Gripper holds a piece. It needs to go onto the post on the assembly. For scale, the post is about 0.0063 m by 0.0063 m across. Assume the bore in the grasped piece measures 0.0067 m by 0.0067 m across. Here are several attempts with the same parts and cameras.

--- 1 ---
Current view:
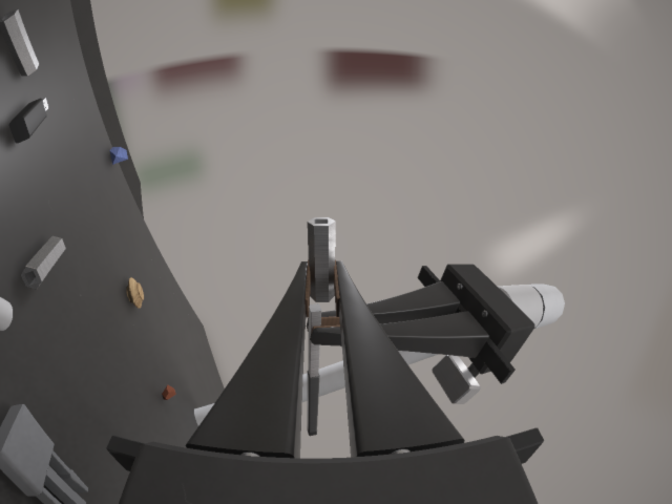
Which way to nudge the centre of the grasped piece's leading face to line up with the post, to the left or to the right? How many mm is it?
4 mm left

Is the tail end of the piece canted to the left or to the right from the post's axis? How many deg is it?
3° left

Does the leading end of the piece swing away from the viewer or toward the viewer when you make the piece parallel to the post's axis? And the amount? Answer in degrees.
6° away

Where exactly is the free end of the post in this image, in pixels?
(315,307)

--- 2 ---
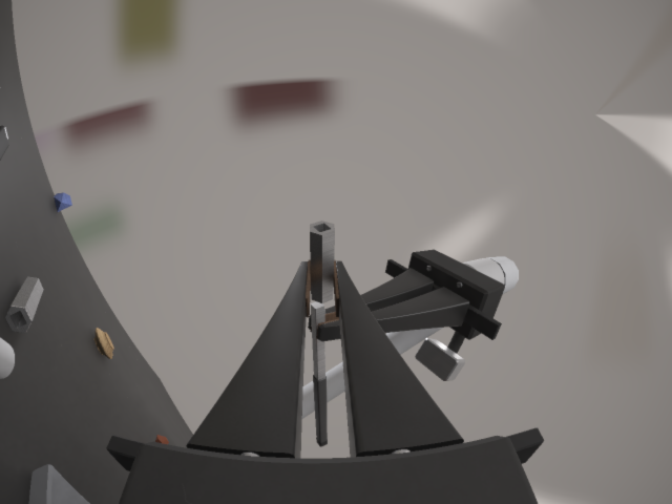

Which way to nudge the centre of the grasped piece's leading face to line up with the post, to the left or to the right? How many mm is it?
3 mm left

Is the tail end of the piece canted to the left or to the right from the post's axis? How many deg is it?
1° right

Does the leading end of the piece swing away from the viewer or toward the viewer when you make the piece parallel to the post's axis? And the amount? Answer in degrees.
9° toward

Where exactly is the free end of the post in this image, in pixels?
(317,304)

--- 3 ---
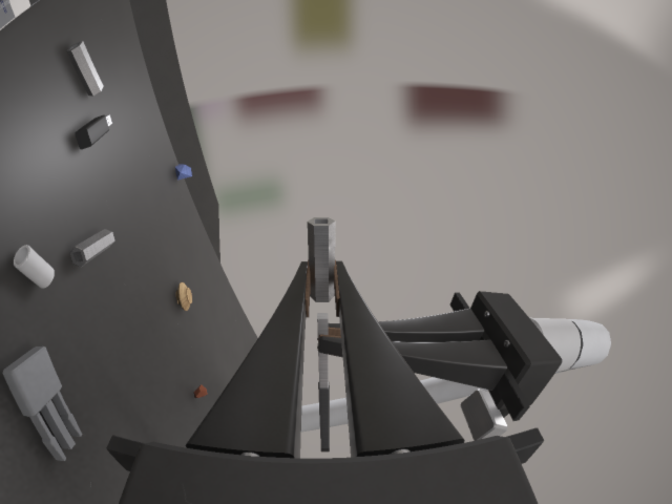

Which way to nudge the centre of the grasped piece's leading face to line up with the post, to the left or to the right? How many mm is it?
0 mm

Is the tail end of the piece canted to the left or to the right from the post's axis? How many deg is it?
0°

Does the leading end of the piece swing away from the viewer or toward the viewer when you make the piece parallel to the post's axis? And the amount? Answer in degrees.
0°

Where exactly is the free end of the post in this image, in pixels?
(322,316)

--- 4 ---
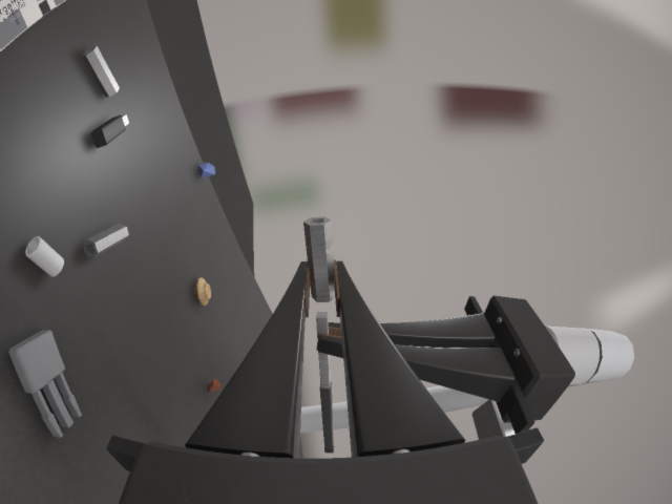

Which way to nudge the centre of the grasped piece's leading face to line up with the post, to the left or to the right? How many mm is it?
2 mm left

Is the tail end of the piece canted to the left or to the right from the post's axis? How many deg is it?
2° left

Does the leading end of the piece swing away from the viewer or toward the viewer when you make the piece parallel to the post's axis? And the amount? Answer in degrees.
1° away

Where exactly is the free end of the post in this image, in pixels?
(321,314)

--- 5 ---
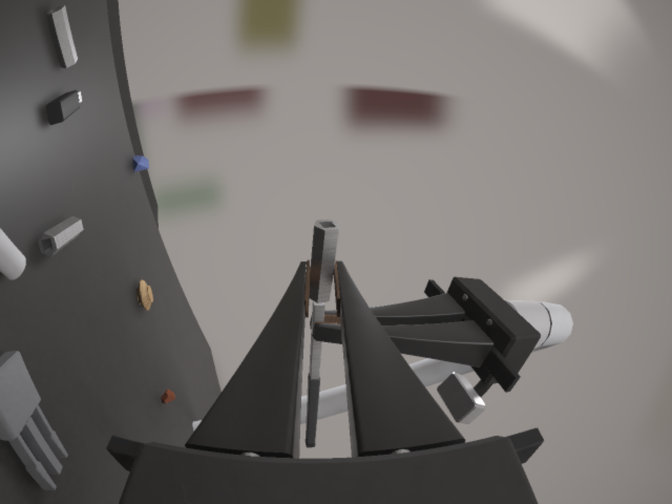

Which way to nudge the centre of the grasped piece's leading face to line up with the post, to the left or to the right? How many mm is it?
0 mm

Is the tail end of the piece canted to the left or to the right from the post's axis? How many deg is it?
2° right

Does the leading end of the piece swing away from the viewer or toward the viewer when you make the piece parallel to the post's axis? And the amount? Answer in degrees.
5° toward

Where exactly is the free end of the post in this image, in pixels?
(318,302)

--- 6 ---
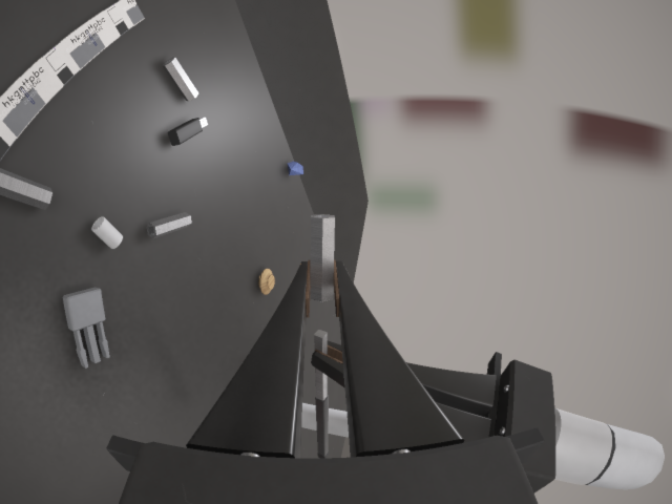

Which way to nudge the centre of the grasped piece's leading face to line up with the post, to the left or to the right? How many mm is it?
1 mm left

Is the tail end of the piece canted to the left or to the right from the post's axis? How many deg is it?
1° right

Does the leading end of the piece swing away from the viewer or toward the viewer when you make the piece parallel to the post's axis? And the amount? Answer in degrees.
10° away

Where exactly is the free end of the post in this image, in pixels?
(320,333)
